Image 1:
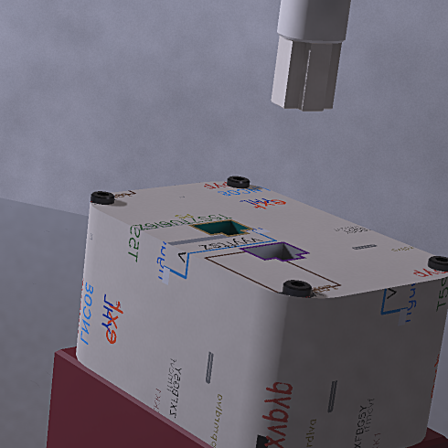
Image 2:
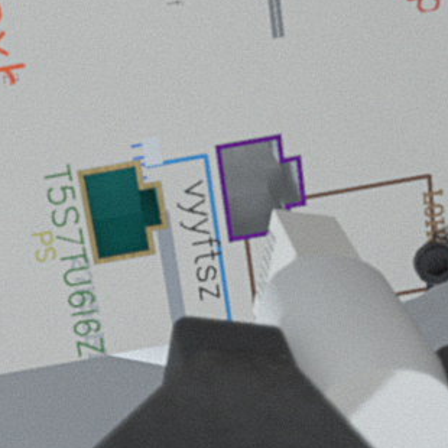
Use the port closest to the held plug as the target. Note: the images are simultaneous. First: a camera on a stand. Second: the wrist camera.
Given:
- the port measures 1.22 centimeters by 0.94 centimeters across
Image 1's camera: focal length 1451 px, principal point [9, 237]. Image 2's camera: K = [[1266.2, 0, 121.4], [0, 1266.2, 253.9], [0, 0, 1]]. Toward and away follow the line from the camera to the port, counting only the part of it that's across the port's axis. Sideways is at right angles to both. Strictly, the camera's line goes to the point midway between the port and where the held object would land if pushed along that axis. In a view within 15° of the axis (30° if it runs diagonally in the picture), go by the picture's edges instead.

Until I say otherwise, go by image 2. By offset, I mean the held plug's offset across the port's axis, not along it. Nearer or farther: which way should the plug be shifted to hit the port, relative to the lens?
Farther
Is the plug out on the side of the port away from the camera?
No
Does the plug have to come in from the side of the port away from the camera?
No
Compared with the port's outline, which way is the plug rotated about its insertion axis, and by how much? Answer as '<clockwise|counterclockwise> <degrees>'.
clockwise 18
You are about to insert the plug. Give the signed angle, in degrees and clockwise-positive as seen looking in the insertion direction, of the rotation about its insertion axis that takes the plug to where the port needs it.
-18°
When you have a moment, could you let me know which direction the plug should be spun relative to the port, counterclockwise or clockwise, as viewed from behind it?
Counterclockwise
